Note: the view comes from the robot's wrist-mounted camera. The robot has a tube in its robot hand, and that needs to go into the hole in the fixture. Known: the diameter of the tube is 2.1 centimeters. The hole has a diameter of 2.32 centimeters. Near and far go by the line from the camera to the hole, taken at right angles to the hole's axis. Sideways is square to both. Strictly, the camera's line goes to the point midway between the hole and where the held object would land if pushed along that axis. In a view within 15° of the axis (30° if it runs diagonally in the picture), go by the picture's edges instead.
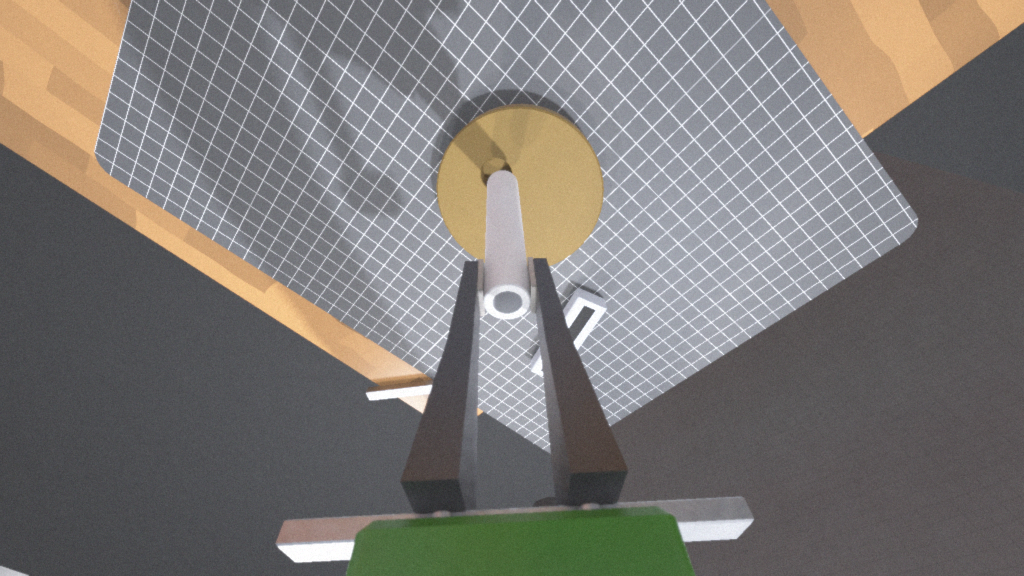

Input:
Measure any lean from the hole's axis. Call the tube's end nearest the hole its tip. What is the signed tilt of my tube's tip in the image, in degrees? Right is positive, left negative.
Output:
-8°
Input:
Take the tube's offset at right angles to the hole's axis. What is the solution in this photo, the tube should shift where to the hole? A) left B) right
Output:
A
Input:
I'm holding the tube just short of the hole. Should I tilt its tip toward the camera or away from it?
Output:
Away from the camera.
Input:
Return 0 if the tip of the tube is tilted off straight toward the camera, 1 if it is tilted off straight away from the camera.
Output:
0
